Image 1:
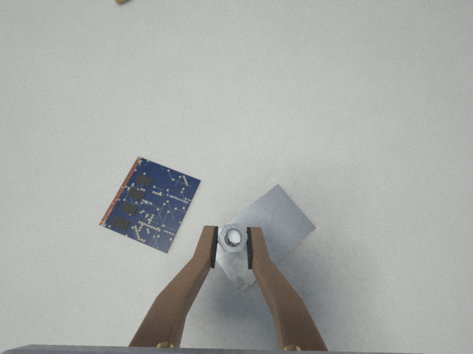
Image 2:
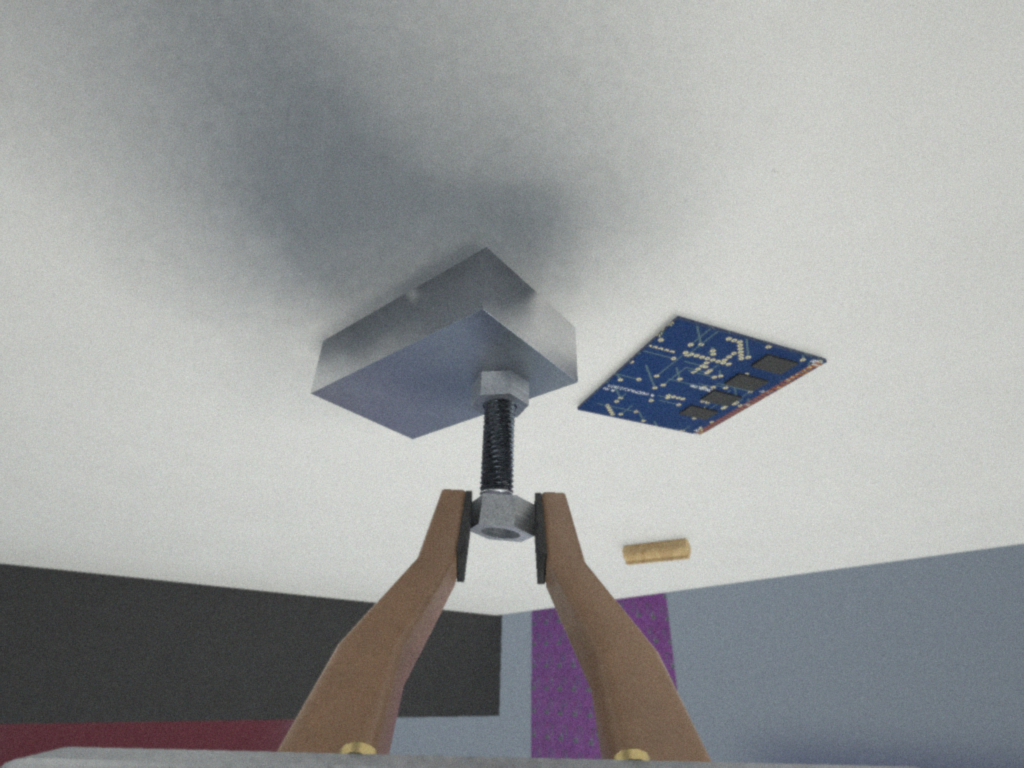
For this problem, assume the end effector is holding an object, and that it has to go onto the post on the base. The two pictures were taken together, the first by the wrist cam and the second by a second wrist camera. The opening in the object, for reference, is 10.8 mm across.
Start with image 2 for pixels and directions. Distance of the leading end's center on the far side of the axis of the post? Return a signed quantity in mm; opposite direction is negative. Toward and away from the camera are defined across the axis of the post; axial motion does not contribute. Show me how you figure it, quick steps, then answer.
Leading end at (504, 503), post at (496, 496)
Gap along the axis ≈ 2.7 mm
Pushed straight on, it lands at (504, 493)
Its miss has a component of 2.5 px toward the camera
Scale that way ≈ 1.11 px/mm
Offset = 2.5 / 1.11 = 2.3 mm
So: -2.3
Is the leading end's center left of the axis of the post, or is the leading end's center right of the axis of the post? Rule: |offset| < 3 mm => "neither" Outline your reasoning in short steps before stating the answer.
Leading end at (504, 503), post at (496, 496)
Gap along the axis ≈ 2.7 mm
Pushed straight on, it lands at (504, 493)
Its miss has a component of 8.4 px right
Scale that way ≈ 3.51 px/mm
Offset = 8.4 / 3.51 = 2.4 mm
So: neither
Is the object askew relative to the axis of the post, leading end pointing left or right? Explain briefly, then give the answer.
Leading end at (504, 503)
10 mm back along its center line: (500, 538)
If it were straight, that would be at (503, 539)
The difference has a component of 3.6 px left
At about 3.69 px/mm, that's 3.6 / 3.69 = 1.0 mm
Its back end leans asin(1.0 / 10) = 6° that way, so its leading end points right
So: Right
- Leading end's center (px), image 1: (231, 238)
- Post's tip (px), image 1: (235, 235)
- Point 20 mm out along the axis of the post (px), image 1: (236, 232)
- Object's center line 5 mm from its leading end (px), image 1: (232, 238)
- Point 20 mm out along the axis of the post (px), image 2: (493, 568)
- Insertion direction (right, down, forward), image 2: [0.02, -0.87, 0.49]
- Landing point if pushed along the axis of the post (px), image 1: (231, 239)
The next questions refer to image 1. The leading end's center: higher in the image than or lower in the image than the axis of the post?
Lower
